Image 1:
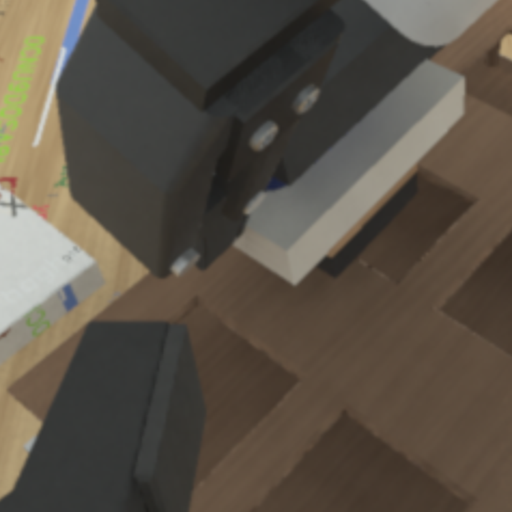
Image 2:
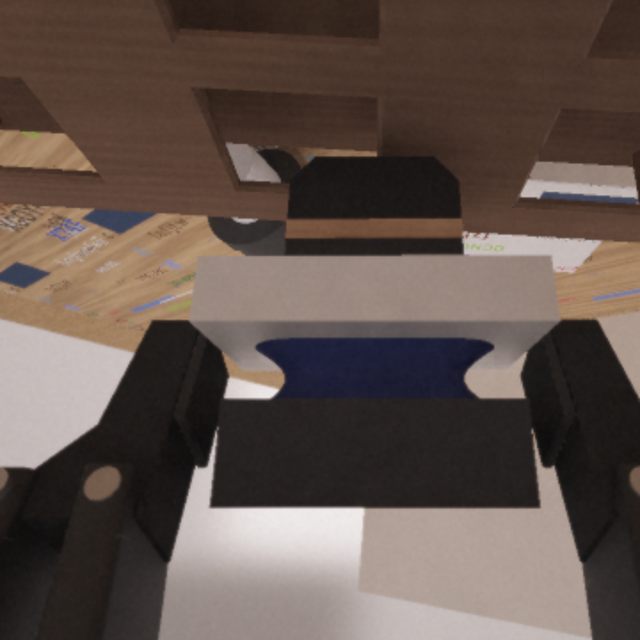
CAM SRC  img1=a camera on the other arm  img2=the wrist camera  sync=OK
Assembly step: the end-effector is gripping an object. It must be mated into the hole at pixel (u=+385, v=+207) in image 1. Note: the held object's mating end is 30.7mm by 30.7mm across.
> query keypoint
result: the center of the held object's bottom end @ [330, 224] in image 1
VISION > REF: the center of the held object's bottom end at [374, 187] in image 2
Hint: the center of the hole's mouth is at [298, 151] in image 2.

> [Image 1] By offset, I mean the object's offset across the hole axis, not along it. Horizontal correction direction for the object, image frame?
right

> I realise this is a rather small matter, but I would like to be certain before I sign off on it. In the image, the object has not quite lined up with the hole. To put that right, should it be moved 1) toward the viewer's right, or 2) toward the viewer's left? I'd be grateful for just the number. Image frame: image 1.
1

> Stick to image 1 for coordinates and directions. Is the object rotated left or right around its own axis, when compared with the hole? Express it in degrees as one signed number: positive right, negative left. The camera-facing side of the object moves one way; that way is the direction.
0

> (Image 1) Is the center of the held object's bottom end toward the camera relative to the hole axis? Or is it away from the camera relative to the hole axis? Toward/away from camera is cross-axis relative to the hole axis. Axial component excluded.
Toward

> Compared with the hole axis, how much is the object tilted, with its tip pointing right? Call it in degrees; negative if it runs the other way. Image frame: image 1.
+4

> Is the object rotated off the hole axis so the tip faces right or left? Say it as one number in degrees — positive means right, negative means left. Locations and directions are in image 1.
+4

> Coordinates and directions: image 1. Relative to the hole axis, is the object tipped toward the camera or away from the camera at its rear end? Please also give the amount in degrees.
Toward, 2°

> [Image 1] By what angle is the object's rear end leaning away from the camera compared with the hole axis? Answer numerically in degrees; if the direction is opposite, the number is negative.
-2
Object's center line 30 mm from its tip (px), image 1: [315, 137]
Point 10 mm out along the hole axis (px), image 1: [385, 180]
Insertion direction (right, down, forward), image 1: [0.00, 0.64, 0.77]
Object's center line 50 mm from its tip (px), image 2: [374, 431]
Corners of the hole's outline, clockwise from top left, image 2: [198, 91], [377, 101], [375, 197], [238, 188]
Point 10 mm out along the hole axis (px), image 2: [292, 191]
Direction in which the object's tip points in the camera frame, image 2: [0.00, -0.92, 0.38]
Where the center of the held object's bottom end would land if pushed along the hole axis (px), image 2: [376, 166]
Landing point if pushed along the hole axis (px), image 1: [331, 238]

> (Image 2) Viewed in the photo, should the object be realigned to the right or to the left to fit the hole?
Left

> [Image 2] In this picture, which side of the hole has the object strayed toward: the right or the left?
It has strayed toward the right.
